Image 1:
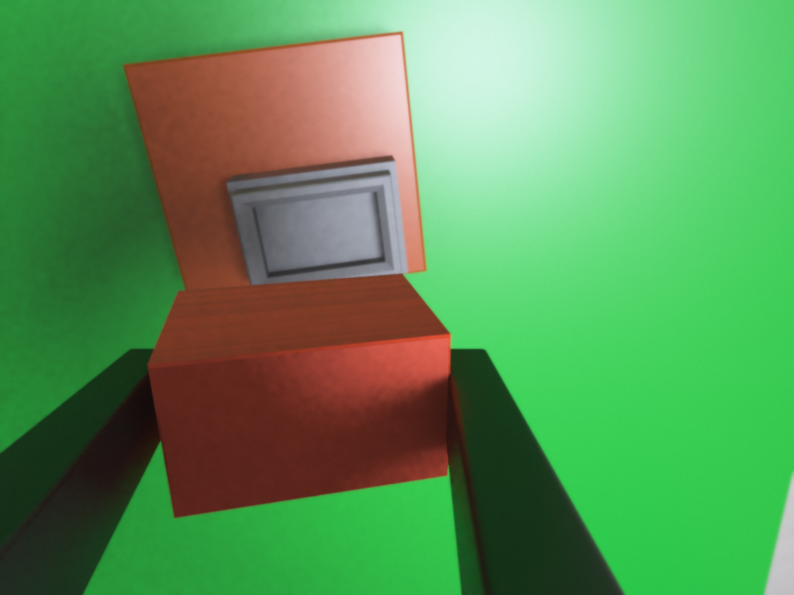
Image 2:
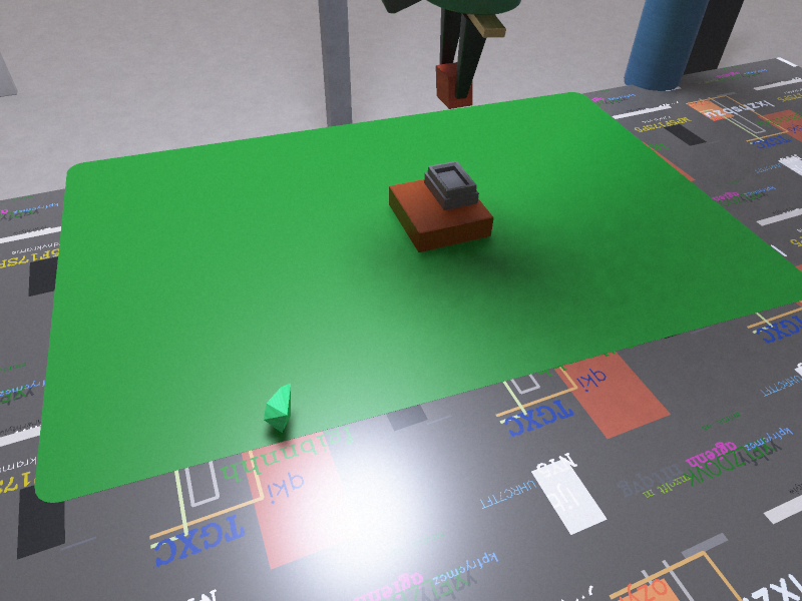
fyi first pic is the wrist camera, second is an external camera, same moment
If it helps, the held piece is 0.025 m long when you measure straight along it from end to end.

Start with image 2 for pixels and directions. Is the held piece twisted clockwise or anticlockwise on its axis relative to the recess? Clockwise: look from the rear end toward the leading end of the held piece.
Clockwise

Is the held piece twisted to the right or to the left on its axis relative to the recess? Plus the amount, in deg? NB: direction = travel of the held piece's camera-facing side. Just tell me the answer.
6° left

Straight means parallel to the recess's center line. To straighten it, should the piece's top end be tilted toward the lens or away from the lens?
Toward the lens, 6 degrees.

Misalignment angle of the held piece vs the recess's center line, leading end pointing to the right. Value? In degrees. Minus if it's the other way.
6

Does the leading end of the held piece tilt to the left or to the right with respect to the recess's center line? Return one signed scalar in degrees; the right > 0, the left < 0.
6

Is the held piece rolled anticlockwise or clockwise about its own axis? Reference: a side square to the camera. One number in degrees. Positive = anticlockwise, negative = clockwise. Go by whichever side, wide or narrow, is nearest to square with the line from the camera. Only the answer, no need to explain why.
18

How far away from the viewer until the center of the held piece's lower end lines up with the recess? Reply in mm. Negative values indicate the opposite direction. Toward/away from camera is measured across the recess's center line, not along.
1.9

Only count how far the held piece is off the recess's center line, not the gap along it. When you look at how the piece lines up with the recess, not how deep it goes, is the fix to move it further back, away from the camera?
Yes
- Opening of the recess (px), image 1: [320, 237]
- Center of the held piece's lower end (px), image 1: [299, 341]
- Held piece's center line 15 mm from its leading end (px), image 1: [306, 387]
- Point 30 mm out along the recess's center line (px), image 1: [315, 277]
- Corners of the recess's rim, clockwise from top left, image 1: [250, 209], [376, 193], [386, 264], [266, 280]
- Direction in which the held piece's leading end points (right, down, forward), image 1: [-0.22, -0.32, 0.92]
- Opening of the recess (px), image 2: [452, 175]
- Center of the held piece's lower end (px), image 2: [454, 100]
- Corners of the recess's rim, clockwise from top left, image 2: [434, 167], [454, 163], [470, 183], [449, 187]
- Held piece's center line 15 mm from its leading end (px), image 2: [453, 81]
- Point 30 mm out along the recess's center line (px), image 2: [454, 144]
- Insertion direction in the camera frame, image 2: [-0.02, 0.72, 0.70]
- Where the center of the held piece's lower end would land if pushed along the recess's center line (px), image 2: [447, 176]
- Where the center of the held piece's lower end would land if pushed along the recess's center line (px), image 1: [317, 222]
